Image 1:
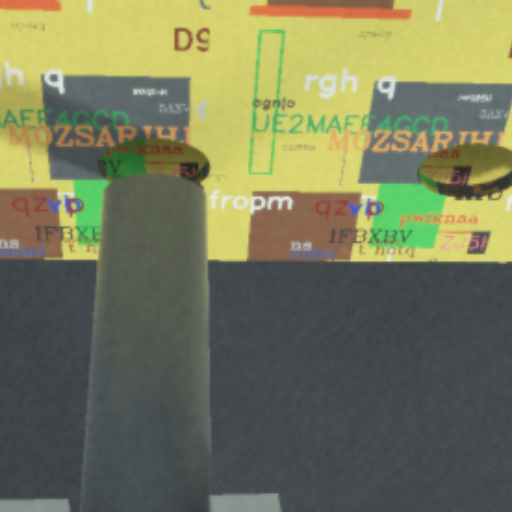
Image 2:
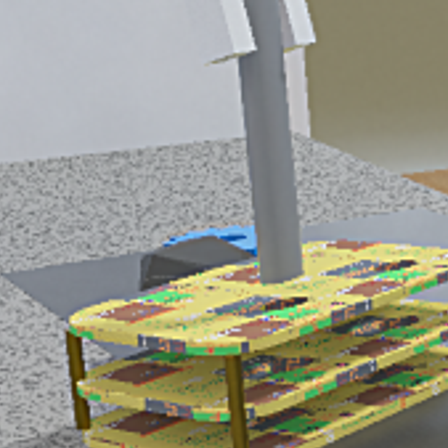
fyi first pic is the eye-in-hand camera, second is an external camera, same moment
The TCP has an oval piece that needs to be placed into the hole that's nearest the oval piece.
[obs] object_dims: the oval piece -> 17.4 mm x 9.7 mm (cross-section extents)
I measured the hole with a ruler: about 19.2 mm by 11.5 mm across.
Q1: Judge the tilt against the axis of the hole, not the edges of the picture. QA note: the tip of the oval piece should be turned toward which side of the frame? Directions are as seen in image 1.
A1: Left

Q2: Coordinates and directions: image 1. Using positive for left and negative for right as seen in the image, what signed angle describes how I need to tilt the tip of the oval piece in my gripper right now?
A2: 2°

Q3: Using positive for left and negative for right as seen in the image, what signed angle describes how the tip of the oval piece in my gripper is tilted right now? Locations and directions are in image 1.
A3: -2°
